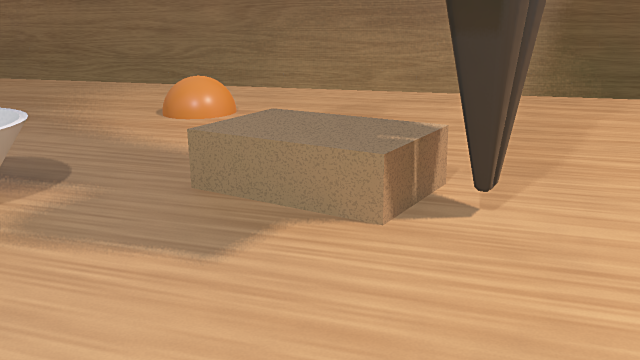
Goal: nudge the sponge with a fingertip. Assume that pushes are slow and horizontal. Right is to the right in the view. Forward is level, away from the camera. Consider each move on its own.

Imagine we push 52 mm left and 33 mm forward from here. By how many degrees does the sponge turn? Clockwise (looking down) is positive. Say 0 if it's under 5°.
0

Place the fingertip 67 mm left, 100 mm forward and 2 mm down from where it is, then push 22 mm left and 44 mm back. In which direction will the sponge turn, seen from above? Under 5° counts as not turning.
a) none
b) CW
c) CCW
c

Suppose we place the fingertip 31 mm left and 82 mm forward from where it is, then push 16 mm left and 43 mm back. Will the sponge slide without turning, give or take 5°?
No

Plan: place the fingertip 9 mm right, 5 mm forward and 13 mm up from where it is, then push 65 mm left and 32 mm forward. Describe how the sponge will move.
It slides along with almost no turn.

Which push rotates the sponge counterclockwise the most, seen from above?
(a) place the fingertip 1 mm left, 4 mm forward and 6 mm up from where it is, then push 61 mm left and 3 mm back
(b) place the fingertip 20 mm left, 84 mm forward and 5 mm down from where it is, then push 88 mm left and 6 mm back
(b)

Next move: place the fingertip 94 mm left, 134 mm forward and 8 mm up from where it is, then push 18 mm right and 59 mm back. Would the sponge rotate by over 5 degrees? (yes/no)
yes

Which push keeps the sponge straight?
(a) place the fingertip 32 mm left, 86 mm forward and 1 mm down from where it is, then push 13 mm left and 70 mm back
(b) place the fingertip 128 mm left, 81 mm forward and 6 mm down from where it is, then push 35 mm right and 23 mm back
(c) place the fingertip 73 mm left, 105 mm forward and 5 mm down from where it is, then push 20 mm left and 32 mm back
(b)

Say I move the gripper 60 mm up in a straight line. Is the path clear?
Yes.
